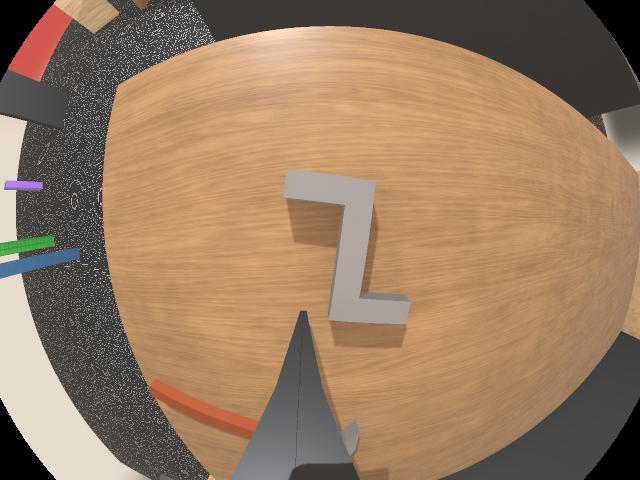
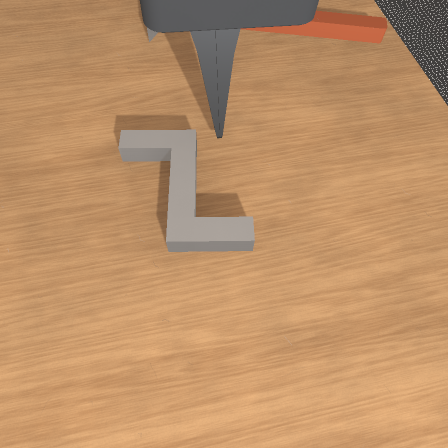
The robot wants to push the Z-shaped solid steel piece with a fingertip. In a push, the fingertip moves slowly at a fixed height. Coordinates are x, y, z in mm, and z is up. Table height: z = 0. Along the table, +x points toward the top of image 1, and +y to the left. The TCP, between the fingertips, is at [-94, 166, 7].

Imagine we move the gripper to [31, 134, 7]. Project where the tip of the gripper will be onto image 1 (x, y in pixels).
[349, 138]

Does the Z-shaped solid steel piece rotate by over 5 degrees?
Yes.

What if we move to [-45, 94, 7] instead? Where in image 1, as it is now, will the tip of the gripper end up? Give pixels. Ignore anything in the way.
[404, 247]

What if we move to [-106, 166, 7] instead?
[304, 329]

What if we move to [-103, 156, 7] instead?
[317, 326]
